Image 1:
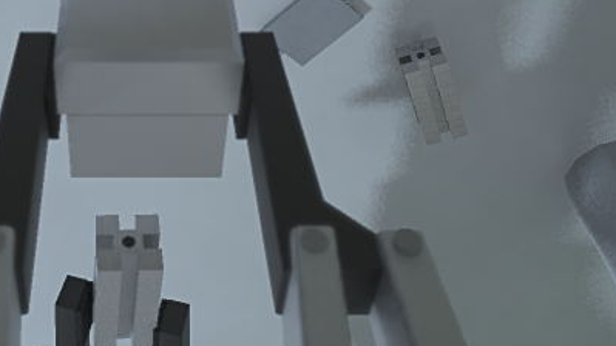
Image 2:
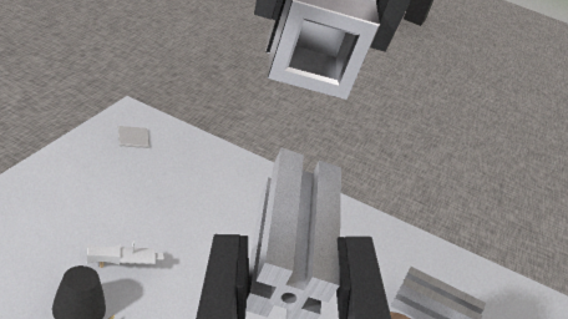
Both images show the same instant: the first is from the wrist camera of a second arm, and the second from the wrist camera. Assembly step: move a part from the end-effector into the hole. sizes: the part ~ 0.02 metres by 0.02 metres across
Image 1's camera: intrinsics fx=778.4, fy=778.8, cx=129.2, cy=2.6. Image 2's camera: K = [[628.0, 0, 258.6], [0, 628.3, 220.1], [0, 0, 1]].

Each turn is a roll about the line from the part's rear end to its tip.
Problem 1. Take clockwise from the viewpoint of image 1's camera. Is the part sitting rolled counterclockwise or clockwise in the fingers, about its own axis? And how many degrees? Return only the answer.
counterclockwise, 19°
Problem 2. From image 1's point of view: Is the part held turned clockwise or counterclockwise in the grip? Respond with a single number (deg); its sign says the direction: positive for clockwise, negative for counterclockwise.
-19
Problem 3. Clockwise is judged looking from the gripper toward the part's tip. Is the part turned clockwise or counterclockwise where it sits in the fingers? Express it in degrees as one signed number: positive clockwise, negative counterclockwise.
19
